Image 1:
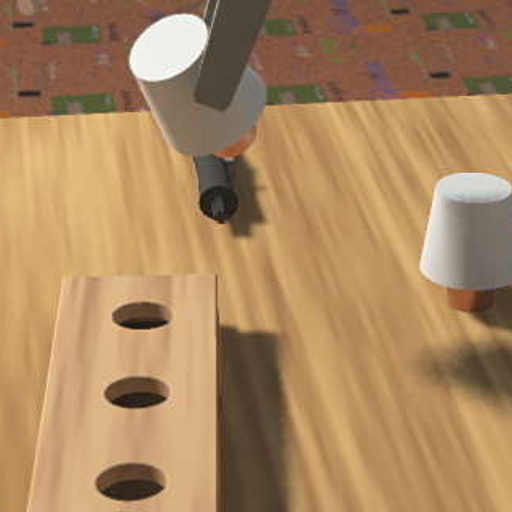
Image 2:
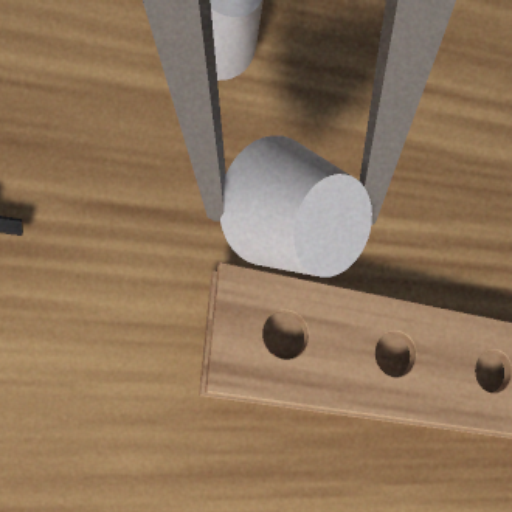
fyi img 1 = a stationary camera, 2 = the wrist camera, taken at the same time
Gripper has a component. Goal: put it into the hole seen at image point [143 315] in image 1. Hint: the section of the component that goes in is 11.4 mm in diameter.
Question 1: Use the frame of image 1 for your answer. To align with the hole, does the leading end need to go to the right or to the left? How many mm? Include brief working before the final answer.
Leading end at [234, 138], hole at [143, 315]
Gap along the axis ≈ 31.7 mm
Pushed straight in, it lands at [239, 270]
Its miss has a component of 98.9 px to the right
Scale that way ≈ 4.65 px/mm
Offset = 98.9 / 4.65 = 21.3 mm
So: Left, 21.3 mm

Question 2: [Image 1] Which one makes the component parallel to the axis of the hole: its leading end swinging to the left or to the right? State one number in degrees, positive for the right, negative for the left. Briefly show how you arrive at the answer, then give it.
Leading end at [234, 138]
20 mm back along its center line: [190, 76]
If it were straight, that would be at [230, 48]
The difference has a component of 42.5 px to the left
At about 4.88 px/mm, that's 42.5 / 4.88 = 8.7 mm
Its rear end leans asin(8.7 / 20) = 26° that way, so its leading end points to the right
So: -26

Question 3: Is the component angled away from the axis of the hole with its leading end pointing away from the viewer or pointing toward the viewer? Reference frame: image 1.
Away

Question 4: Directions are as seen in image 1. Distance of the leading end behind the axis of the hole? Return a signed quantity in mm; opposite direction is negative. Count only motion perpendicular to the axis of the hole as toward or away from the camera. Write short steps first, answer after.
Image 1: leading end at [234, 138], hole at [143, 315]
Image 2: leading end at [248, 194], hole at [286, 334]
Let g be the gap along the axis, d the offset away from image 1's camera, and s the offset to the right in image 1
s ≈ 21.3 mm
In image 1 it looks 36.9 mm out along the axis: 0.89 g + 0.46 d - 0.01 s = 36.9
In image 2 it looks 6.6 mm out along the axis: 0.34 g - 0.78 d + 0.53 s = 6.6
Solving: g = 31.5 mm, d = 19.7 mm
So: +19.7

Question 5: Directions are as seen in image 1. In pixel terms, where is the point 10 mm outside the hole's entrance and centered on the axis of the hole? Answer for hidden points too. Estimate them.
[140, 273]

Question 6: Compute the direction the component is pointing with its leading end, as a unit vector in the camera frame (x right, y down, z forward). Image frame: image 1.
[0.31, 0.48, 0.82]

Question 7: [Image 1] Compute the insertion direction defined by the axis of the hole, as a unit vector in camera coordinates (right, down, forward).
[-0.05, 0.85, 0.53]

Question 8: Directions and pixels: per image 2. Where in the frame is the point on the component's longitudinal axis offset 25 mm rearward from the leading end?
[320, 222]

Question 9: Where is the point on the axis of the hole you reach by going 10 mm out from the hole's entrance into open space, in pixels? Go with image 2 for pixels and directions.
[298, 328]

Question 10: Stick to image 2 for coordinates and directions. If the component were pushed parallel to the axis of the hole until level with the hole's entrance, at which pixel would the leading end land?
[218, 240]
